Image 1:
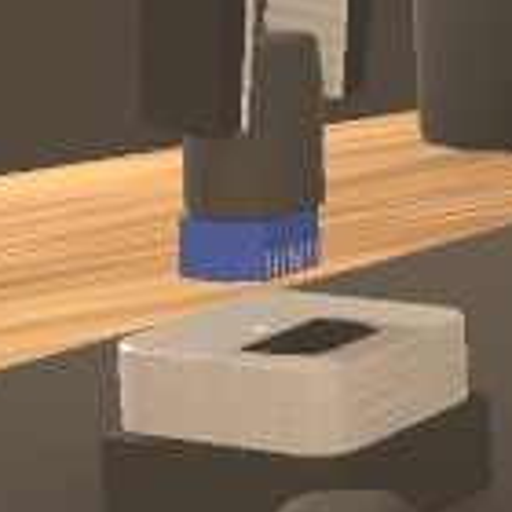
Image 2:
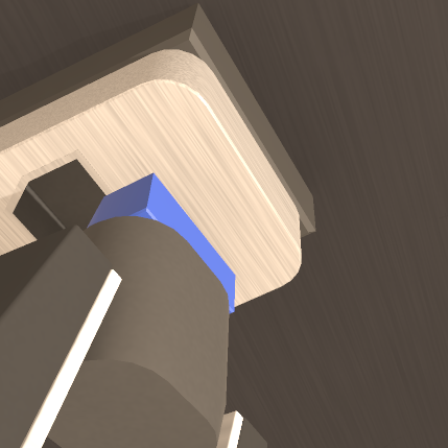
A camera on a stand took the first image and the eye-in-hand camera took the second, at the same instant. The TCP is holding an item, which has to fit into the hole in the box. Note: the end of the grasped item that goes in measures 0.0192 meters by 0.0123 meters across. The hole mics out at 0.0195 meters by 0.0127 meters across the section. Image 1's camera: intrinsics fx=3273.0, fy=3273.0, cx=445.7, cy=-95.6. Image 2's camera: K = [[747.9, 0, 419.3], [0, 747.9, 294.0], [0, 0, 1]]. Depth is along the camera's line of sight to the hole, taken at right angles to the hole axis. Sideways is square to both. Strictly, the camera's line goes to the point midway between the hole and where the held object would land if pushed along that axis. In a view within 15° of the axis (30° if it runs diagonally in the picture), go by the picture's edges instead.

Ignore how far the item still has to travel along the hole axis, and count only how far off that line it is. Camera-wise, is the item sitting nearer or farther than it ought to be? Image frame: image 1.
farther

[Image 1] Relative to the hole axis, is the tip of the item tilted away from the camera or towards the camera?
towards

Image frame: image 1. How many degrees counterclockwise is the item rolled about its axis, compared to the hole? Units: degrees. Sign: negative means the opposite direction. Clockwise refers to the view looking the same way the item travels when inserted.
1

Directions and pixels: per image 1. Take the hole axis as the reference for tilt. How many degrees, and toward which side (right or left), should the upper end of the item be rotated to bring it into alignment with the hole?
2° to the left

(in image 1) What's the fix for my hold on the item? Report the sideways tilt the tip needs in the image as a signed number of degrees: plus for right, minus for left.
2°
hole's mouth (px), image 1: [315, 338]
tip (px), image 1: [256, 270]
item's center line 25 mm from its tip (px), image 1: [252, 92]
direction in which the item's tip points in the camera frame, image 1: [0.02, 1.00, 0.07]
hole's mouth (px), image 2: [83, 231]
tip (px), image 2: [157, 244]
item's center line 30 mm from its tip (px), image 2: [131, 408]
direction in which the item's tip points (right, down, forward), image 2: [-0.17, -0.63, 0.75]
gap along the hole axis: 0.79 cm
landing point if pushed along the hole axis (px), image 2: [164, 214]
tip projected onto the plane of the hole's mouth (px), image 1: [259, 325]
